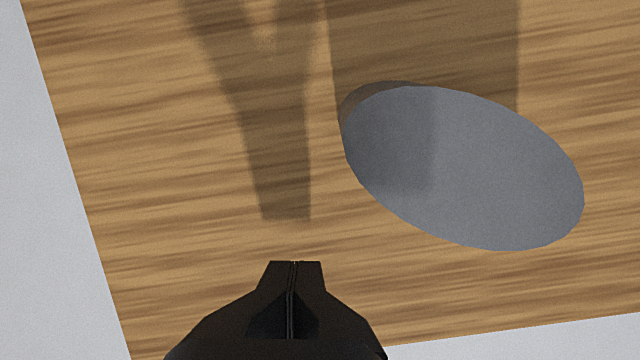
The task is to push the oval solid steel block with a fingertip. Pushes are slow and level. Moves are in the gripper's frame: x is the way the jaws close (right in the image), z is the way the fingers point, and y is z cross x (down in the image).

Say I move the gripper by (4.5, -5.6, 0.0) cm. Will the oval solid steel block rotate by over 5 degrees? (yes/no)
yes

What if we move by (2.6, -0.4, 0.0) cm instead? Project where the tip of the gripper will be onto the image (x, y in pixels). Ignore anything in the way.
(371, 278)

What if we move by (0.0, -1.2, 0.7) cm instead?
(296, 246)
